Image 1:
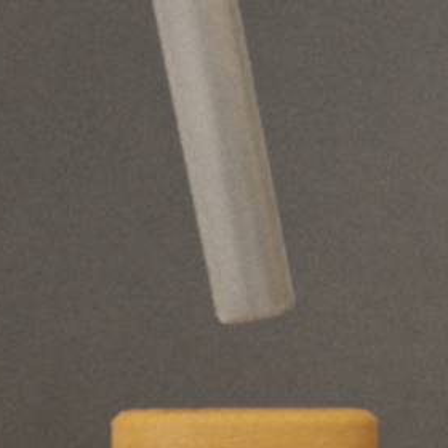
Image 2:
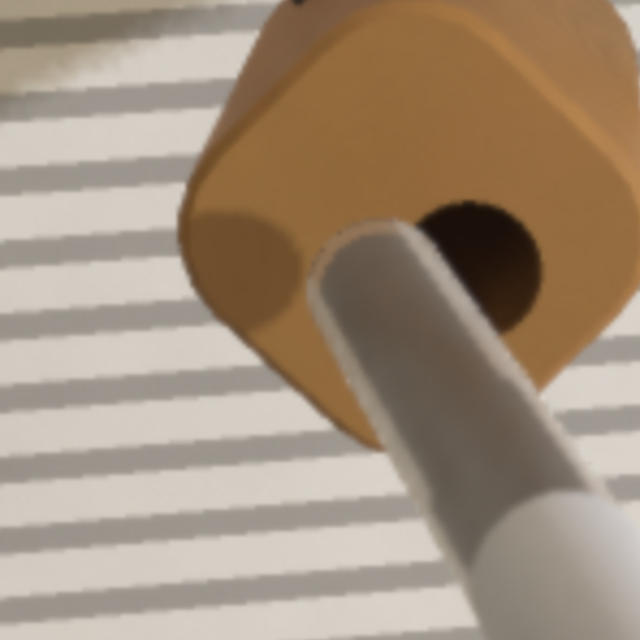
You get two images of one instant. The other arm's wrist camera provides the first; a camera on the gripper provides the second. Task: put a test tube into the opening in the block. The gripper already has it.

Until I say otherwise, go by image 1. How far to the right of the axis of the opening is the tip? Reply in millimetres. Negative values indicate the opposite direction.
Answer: 6.1
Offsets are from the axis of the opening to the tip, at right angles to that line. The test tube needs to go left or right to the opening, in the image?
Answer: Left
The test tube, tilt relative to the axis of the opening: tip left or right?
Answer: right
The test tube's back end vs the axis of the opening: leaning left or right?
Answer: left
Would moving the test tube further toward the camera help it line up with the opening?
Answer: Yes
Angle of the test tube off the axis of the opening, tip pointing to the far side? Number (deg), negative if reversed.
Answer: 10
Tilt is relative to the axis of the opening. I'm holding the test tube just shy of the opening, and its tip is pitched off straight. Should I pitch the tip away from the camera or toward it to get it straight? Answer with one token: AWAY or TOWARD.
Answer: TOWARD
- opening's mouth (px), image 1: [204, 411]
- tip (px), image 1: [257, 315]
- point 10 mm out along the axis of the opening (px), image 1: [203, 323]
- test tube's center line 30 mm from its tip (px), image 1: [205, 50]
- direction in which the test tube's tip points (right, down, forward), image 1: [0.19, 0.97, 0.17]
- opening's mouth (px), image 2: [469, 272]
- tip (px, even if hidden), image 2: [372, 281]
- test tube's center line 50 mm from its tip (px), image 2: [562, 584]
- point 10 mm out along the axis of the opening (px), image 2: [464, 316]
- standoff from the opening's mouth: 11.0 mm
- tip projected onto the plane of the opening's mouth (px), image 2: [383, 234]
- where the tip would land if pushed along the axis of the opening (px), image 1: [258, 410]
